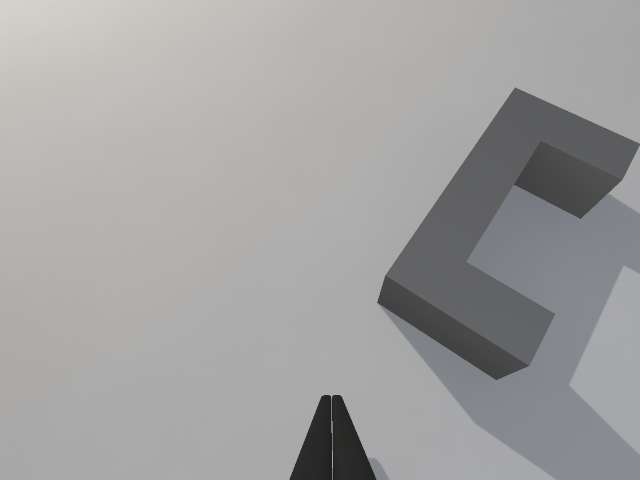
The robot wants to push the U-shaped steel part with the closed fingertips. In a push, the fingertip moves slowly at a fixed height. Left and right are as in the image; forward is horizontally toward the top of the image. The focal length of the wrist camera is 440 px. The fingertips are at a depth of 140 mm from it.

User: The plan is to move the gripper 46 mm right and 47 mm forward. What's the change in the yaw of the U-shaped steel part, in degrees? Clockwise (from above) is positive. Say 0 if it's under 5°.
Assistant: 0

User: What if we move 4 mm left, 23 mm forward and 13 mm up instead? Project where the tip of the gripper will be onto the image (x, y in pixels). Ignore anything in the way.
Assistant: (316, 317)
